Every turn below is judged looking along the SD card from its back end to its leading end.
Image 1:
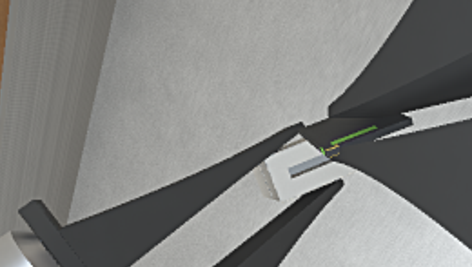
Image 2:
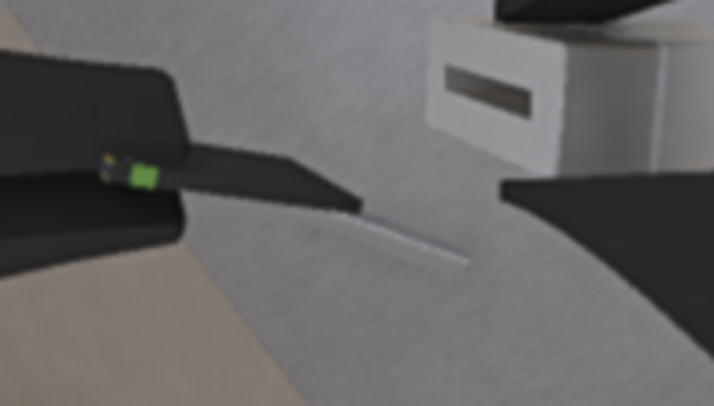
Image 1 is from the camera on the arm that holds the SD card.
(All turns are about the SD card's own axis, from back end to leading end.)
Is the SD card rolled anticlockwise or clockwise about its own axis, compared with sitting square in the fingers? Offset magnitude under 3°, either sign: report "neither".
anticlockwise
